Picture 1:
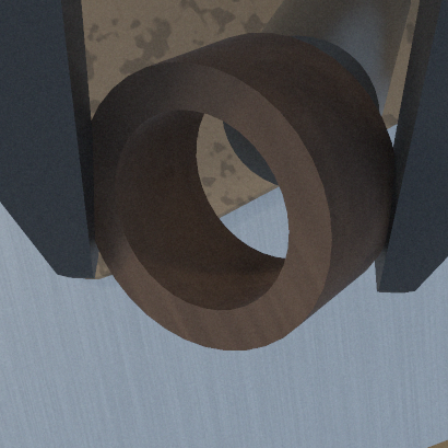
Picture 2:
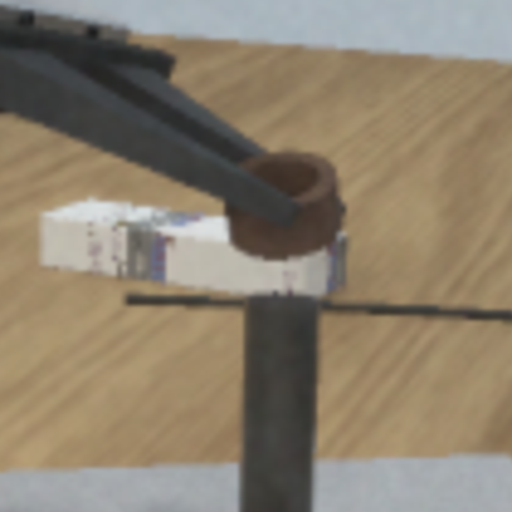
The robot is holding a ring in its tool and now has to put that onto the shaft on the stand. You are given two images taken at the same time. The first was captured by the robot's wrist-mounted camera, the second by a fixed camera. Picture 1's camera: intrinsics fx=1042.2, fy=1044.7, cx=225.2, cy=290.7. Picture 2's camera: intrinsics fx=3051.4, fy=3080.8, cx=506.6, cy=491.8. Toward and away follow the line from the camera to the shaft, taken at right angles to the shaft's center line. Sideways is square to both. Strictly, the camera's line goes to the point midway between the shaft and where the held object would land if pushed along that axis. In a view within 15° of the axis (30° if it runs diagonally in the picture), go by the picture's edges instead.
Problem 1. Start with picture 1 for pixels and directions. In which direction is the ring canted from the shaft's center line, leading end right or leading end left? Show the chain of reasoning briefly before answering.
Leading end at (274, 169)
10 mm back along its center line: (214, 203)
If it were straight, that would be at (254, 213)
The difference has a component of 39.9 px left
At about 11.83 px/mm, that's 39.9 / 11.83 = 3.4 mm
Its back end leans asin(3.4 / 10) = 20° that way, so its leading end points right
Answer: right
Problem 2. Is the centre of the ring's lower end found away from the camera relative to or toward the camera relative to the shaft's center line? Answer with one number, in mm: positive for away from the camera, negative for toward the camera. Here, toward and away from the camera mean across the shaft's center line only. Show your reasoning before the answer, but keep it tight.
Picture 1: leading end at (274, 169), shaft at (299, 115)
Picture 2: leading end at (285, 230), shaft at (283, 300)
Let g be the gap along the axis, d the offset away from picture 1's camera, and s the offset to the right in picture 1
s ≈ 0.0 mm
In picture 1 it looks 5.4 mm out along the axis: 0.35 g + 0.94 d = 5.4
In picture 2 it looks 15.0 mm out along the axis: 0.98 g - 0.15 d + 0.16 s = 15.0
Solving: g = 15.3 mm, d = 0.0 mm
Answer: 0.0
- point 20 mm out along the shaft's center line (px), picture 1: (265, 187)
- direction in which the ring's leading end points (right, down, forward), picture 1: [0.54, -0.38, 0.75]
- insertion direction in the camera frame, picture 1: [0.21, -0.46, 0.86]
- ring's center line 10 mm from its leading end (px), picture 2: (280, 190)
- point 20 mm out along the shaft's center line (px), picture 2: (286, 209)
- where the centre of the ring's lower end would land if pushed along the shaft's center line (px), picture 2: (283, 300)
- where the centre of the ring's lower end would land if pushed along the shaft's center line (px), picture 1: (299, 116)
